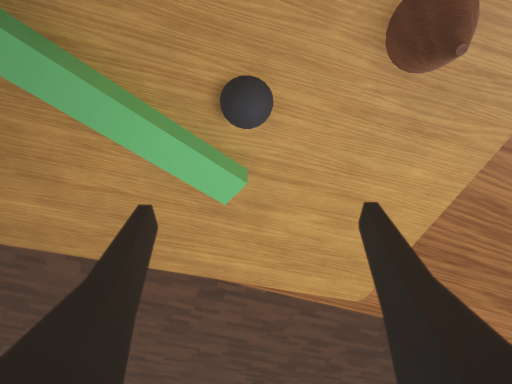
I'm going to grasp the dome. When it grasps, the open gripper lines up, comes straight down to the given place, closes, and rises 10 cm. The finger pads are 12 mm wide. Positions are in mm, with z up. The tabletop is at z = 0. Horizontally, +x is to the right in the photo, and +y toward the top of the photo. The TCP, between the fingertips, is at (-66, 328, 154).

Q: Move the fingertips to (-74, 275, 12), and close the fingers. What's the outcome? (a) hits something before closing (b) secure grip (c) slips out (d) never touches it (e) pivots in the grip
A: d
